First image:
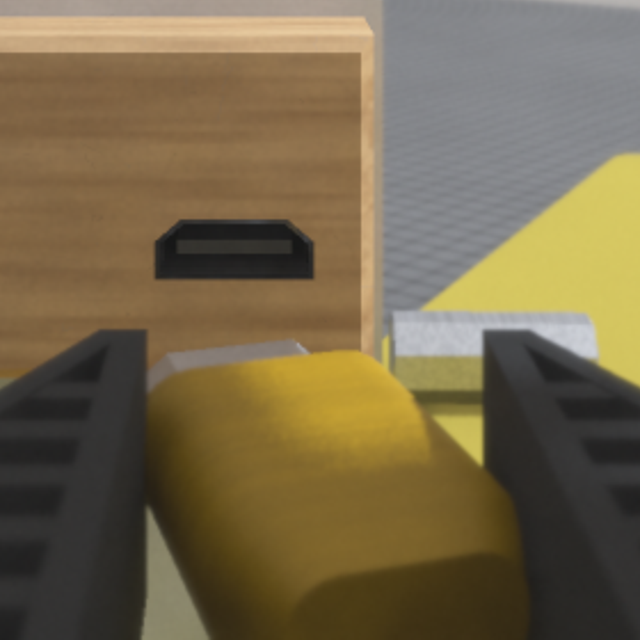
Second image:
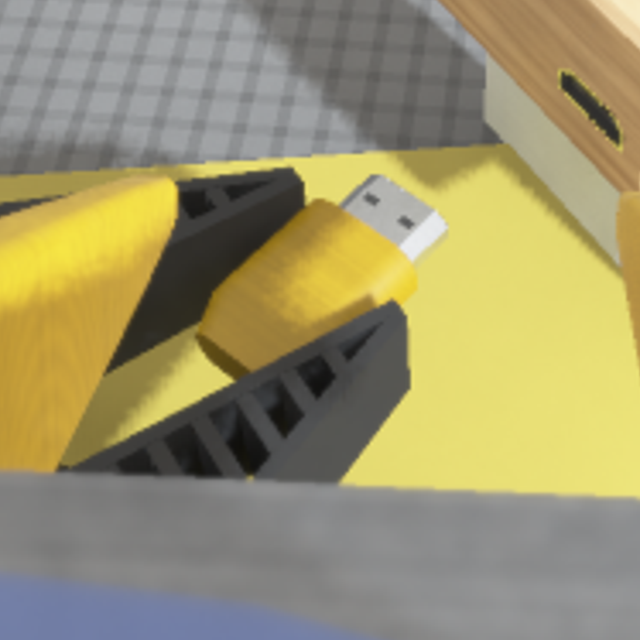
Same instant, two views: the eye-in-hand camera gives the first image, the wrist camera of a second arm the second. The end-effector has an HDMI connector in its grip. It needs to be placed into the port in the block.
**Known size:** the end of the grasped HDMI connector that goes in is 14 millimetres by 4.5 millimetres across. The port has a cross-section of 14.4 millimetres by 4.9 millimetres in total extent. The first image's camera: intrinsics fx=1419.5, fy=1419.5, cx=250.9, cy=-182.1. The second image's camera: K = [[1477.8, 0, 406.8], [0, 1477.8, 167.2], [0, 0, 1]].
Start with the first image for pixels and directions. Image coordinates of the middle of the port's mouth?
[234, 249]
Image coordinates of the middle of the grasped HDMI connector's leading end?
[229, 374]
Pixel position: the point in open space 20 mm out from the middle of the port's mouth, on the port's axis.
[231, 322]
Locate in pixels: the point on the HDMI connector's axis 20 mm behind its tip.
[317, 500]
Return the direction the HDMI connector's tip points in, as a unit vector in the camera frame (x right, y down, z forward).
[-0.29, -0.01, 0.96]
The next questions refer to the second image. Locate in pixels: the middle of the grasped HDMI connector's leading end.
[409, 201]
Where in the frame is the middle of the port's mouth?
[590, 105]
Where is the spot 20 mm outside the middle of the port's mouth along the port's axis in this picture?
[476, 166]
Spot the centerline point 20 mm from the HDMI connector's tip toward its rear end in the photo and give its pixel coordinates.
[310, 296]
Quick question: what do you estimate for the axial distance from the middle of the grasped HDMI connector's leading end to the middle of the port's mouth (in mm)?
31
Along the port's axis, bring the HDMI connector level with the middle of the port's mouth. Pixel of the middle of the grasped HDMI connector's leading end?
[590, 105]
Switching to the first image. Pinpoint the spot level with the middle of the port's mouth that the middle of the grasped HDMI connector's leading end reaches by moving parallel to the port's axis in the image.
[234, 249]
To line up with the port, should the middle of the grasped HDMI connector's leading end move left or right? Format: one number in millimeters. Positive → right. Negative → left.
0
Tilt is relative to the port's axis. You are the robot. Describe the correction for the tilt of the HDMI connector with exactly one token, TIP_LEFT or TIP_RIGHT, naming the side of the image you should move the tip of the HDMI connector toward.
TIP_RIGHT
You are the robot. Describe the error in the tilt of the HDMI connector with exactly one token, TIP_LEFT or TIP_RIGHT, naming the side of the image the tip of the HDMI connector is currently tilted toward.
TIP_LEFT
